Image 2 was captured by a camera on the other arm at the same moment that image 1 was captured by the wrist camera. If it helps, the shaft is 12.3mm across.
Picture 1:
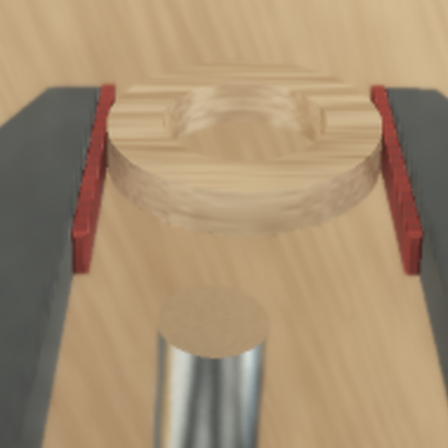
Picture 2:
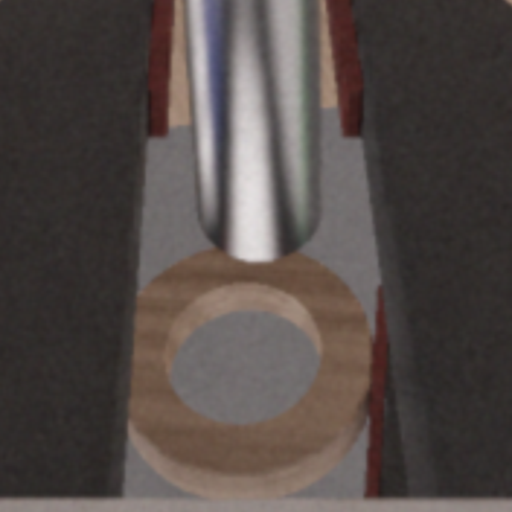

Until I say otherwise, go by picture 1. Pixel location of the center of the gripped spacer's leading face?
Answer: [244, 161]
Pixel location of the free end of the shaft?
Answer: [213, 320]
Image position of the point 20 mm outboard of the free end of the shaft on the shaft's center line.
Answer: [223, 158]
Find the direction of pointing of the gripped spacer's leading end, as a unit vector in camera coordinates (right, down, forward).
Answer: [-0.02, 0.94, 0.34]
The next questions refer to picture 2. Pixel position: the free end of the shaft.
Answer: [259, 208]
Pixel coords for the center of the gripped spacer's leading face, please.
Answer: [242, 350]
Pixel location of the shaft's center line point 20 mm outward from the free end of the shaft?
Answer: [264, 331]
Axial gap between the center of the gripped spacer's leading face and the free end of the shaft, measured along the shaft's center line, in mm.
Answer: 20.9 mm
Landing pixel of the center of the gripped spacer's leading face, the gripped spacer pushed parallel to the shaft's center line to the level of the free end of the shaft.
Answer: [235, 222]
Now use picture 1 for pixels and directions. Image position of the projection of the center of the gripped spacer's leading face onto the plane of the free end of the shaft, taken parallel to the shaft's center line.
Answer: [232, 332]
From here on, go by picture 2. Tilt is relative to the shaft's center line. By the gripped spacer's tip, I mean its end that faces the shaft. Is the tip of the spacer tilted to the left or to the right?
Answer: The tip is tilted to the left.
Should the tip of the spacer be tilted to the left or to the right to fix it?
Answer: The tip should be tilted to the right.
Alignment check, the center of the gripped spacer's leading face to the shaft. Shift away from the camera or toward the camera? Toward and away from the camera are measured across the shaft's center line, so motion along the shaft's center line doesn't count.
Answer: Away
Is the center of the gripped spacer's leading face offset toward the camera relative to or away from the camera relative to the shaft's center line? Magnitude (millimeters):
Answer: Toward, 1.6 mm
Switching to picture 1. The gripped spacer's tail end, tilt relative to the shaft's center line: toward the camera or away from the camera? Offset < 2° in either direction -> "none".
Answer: none
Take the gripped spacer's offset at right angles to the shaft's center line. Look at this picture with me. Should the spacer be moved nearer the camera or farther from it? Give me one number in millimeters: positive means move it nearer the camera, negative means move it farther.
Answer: -1.9 mm
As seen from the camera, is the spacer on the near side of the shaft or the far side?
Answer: near
